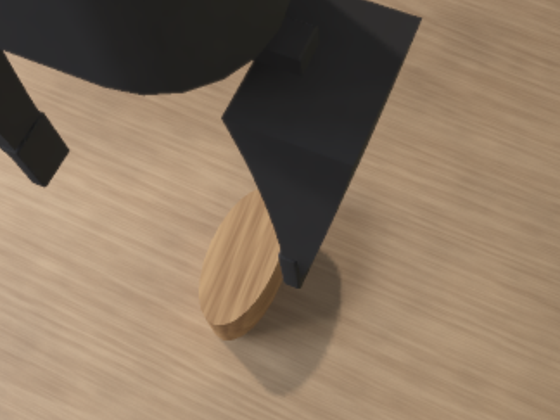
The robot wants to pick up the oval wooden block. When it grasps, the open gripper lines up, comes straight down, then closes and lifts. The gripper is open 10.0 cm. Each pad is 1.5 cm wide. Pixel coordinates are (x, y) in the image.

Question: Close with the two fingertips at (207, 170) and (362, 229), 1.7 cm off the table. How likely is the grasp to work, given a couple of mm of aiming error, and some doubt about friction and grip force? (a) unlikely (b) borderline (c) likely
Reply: b
